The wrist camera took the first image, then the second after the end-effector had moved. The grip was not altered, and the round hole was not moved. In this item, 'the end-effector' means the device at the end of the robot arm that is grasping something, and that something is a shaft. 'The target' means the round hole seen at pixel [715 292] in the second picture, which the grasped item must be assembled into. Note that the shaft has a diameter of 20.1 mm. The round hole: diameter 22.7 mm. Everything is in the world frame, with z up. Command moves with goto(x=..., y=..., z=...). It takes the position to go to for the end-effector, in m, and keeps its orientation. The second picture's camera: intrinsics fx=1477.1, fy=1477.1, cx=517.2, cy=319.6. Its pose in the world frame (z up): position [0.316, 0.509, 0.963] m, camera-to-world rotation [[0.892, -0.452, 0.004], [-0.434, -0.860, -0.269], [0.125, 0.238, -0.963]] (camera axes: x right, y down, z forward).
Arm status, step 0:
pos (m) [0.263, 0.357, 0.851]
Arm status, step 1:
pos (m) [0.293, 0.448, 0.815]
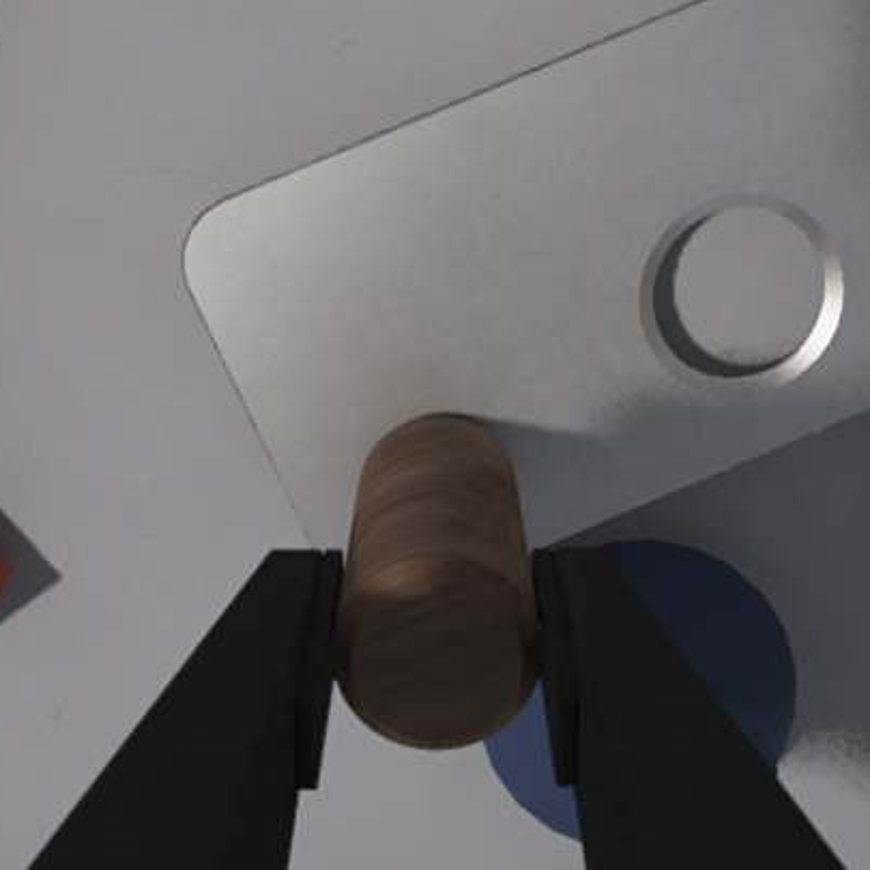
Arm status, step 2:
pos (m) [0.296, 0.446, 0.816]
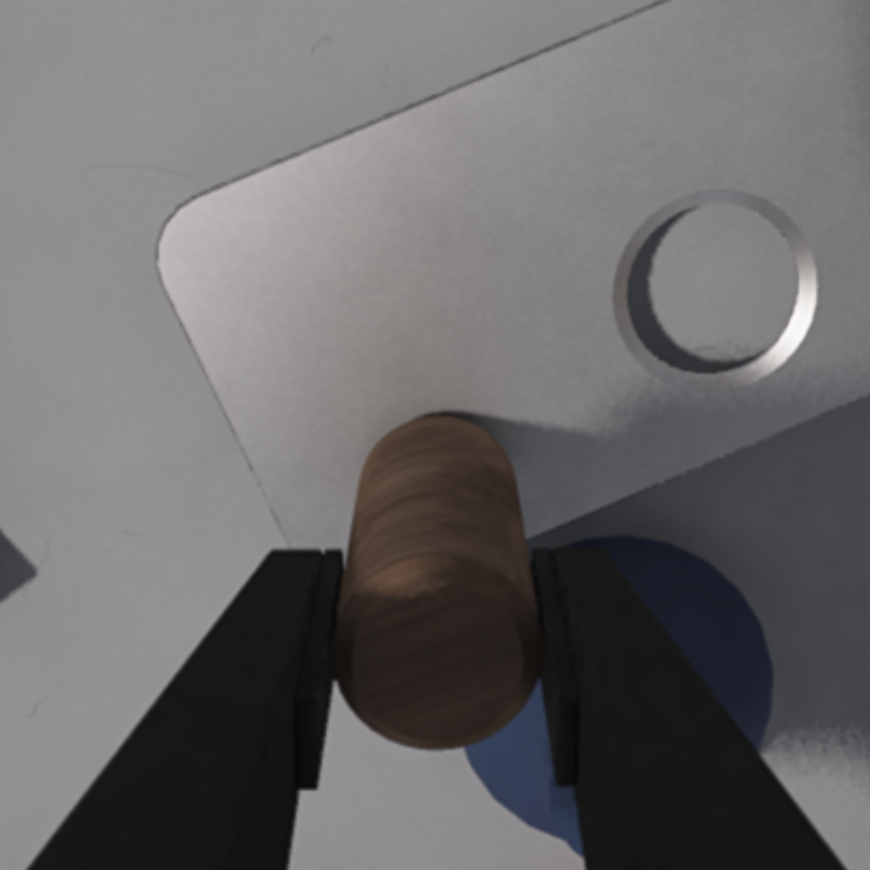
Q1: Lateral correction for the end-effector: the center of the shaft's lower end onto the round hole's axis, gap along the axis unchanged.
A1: goto(x=0.339, y=0.452, z=0.816)
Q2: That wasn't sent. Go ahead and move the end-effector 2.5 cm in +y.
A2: goto(x=0.296, y=0.471, z=0.816)
